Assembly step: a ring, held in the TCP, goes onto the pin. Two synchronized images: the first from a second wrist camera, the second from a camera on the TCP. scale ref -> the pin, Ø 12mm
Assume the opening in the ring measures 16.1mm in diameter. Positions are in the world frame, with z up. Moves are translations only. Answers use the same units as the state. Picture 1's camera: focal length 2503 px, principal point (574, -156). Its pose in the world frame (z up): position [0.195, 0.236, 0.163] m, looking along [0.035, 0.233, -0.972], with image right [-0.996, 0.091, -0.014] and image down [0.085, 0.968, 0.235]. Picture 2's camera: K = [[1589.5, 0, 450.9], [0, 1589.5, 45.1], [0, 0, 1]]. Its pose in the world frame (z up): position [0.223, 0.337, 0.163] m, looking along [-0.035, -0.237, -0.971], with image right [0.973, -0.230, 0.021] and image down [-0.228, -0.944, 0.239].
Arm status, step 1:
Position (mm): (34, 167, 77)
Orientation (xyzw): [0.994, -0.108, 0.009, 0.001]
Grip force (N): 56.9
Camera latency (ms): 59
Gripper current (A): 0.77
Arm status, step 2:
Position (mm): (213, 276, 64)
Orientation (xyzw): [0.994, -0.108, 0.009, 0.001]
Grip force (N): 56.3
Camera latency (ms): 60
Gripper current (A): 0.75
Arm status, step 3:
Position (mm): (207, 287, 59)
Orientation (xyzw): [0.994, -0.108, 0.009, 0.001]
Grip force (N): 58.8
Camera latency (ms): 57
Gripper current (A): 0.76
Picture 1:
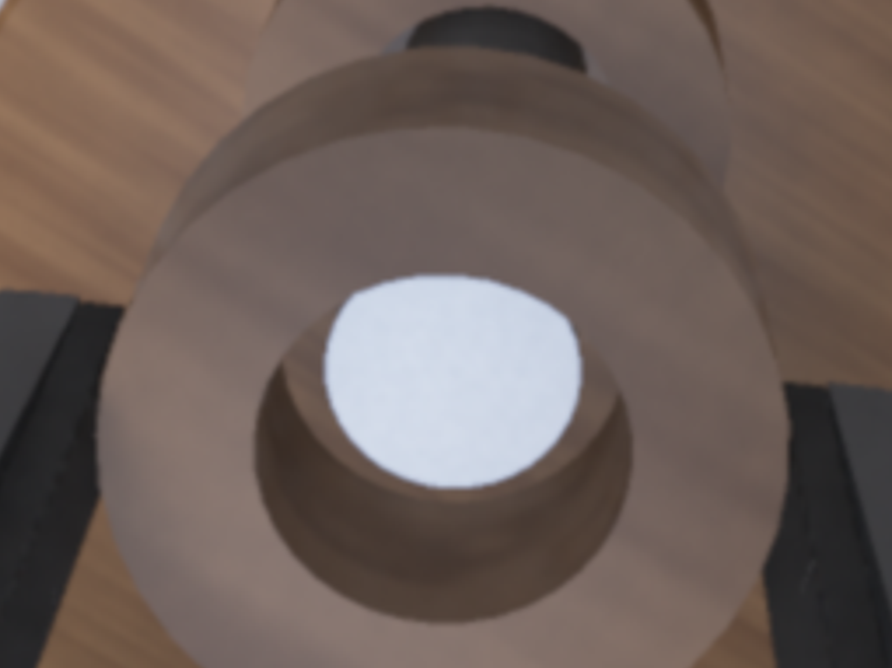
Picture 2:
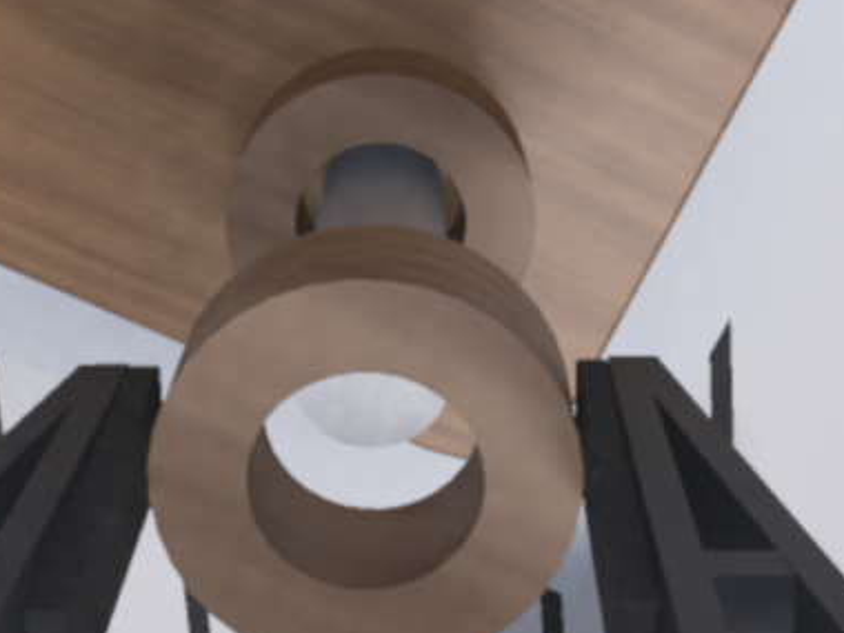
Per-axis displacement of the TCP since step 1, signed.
(173, 120, -18)
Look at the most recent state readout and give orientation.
[0.994, -0.108, 0.009, 0.001]
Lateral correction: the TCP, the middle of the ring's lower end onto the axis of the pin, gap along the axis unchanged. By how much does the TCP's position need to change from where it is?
(0, 2, 0)
